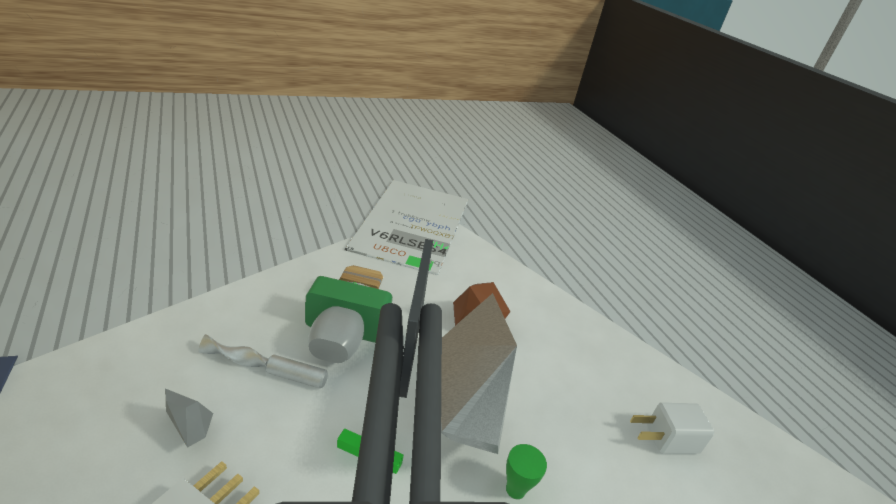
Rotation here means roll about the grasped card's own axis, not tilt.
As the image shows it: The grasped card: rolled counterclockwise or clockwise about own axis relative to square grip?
clockwise
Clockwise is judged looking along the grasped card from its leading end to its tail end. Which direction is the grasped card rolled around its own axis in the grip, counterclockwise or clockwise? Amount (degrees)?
counterclockwise, 7°
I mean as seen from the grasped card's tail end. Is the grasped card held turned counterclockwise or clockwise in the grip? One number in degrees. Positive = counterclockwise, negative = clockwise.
-7
